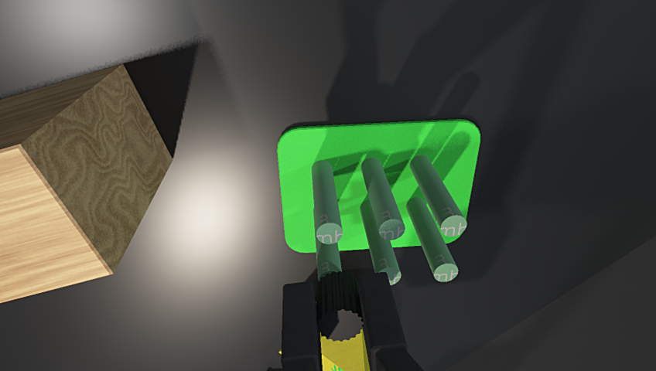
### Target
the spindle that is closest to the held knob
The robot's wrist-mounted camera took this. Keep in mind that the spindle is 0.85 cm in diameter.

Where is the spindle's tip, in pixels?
[330, 280]
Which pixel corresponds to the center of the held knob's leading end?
[337, 287]
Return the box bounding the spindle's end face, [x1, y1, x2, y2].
[318, 271, 342, 289]
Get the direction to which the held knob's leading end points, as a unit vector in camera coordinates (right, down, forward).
[-0.03, -0.52, 0.86]
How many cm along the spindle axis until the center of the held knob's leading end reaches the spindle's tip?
0.38 cm
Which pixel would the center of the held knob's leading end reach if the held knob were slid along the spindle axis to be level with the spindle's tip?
[336, 279]
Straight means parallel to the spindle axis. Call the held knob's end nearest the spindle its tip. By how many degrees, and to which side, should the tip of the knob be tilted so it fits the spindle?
2° to the left
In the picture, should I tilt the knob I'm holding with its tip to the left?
Yes
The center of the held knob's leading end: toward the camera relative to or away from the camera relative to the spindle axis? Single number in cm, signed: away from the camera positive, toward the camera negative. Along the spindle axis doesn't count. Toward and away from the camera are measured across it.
-0.03
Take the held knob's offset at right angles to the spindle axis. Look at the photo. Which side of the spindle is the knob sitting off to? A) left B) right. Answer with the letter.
B
